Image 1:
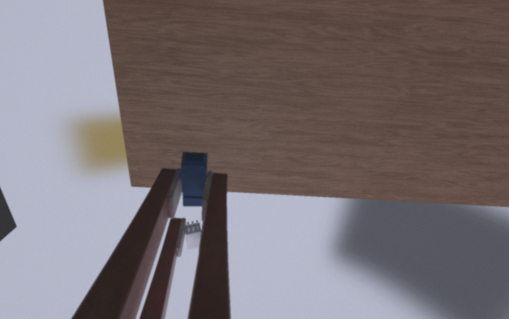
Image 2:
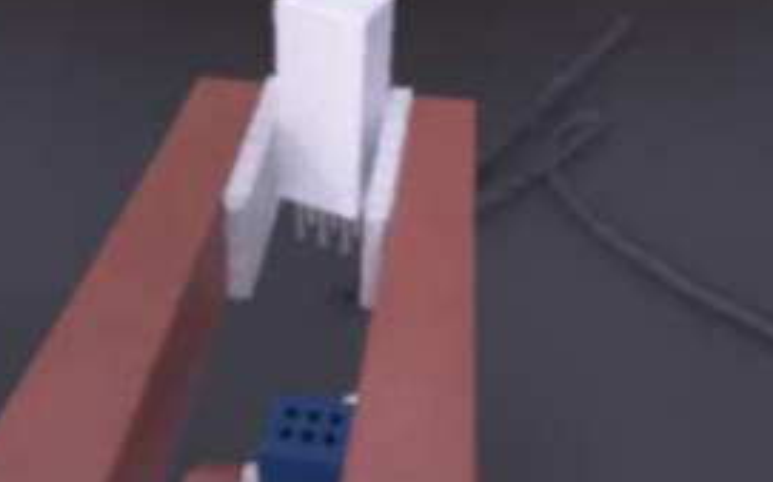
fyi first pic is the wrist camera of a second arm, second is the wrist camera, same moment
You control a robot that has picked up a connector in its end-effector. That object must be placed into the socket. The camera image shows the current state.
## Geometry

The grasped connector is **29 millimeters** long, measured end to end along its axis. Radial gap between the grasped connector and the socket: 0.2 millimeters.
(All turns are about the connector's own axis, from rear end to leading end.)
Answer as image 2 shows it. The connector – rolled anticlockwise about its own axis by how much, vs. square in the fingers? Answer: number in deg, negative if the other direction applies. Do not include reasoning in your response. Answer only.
-18
